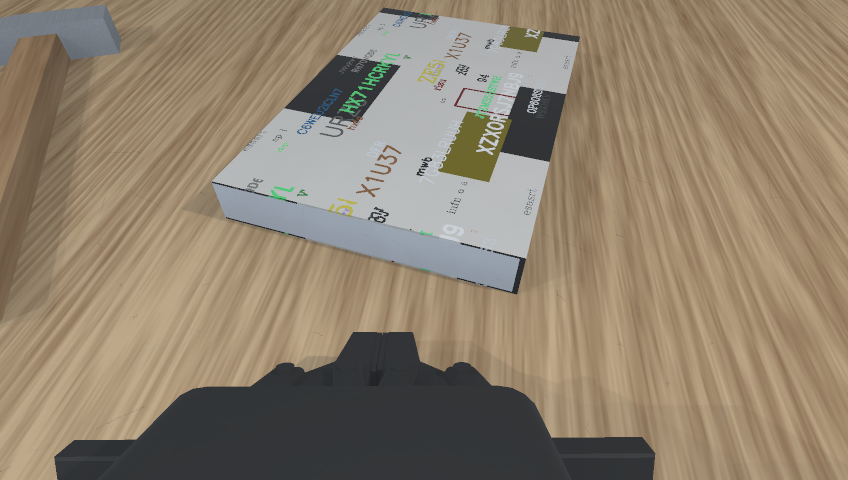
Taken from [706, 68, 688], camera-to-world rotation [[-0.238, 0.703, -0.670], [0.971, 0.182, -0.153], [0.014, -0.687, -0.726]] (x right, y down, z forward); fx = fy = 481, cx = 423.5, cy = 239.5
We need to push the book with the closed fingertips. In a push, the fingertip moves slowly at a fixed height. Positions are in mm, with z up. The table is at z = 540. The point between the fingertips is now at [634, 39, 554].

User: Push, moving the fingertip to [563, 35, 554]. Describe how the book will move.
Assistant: It slides along with almost no turn.

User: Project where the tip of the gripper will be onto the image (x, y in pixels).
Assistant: [423, 204]

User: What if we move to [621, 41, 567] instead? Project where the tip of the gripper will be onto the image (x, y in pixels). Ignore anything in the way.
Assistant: [399, 299]

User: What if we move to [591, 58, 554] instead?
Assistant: [467, 265]
